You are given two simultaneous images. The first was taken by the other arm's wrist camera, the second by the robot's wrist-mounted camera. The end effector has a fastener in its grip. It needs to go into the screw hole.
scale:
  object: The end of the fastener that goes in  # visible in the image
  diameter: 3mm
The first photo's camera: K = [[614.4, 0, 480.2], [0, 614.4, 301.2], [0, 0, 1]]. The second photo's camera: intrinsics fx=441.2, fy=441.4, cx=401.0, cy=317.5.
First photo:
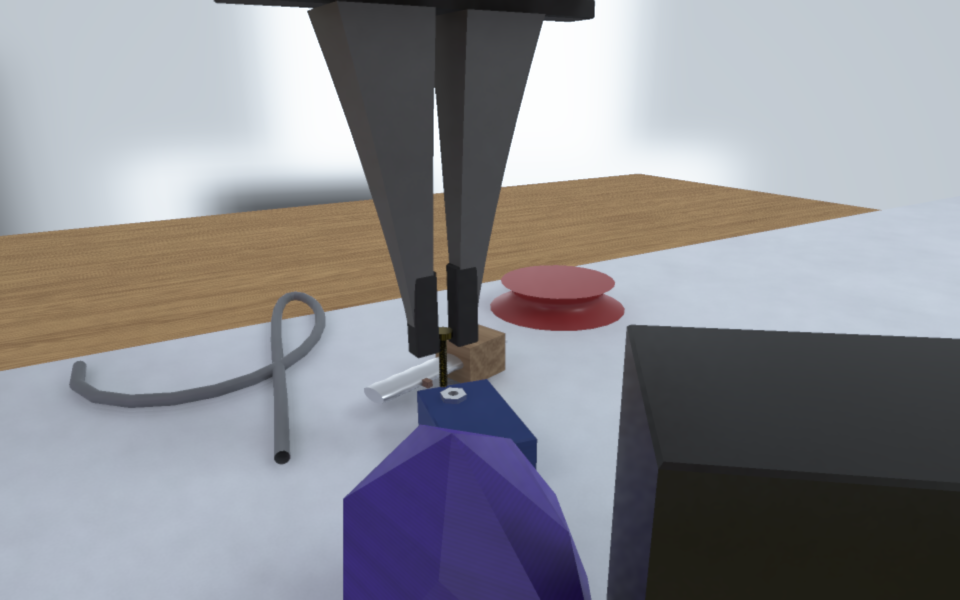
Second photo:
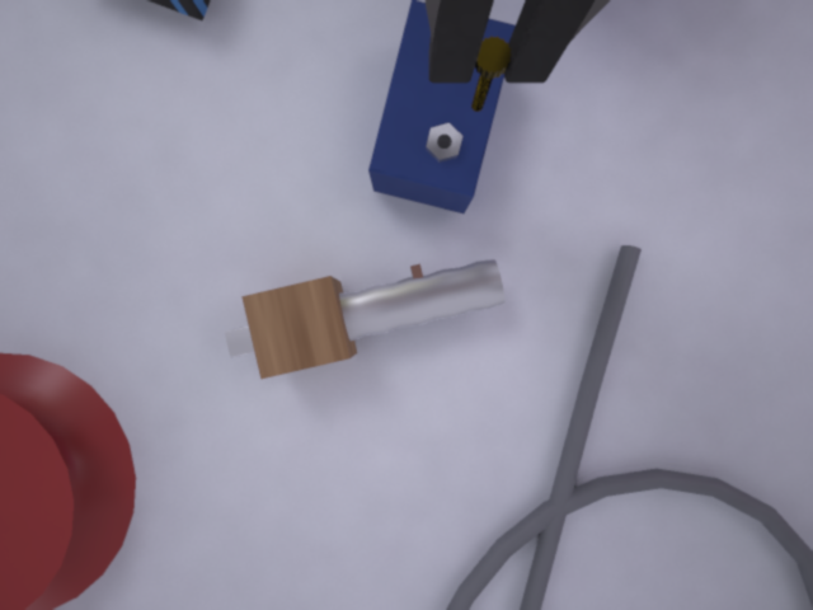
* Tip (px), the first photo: (443, 385)
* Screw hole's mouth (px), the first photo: (453, 393)
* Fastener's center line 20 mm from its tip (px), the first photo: (442, 333)
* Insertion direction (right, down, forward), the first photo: [0.01, 0.94, 0.33]
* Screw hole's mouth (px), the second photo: (444, 141)
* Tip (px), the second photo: (477, 106)
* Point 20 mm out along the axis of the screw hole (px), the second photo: (452, 104)
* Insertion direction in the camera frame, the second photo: [0.01, 0.00, 1.00]
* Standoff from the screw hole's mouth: 0.007 m
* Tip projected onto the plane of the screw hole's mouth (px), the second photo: (472, 120)
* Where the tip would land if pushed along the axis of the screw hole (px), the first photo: (444, 404)

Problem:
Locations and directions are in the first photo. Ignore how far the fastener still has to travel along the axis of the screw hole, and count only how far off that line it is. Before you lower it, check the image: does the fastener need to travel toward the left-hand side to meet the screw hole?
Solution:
No

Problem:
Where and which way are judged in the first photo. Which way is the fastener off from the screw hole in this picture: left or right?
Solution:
left

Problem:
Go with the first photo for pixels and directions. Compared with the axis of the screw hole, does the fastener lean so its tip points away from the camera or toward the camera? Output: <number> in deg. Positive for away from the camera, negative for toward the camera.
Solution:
0

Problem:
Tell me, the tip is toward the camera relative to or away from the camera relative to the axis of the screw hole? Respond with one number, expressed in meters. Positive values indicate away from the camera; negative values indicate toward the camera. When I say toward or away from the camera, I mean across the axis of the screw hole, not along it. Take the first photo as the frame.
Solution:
-0.008

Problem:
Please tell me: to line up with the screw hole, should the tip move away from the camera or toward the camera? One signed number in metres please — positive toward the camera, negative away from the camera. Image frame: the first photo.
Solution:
-0.008

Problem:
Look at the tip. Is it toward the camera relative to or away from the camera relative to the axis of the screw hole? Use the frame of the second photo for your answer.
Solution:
Away

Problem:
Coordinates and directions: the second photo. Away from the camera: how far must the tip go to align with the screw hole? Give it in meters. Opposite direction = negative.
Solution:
-0.007
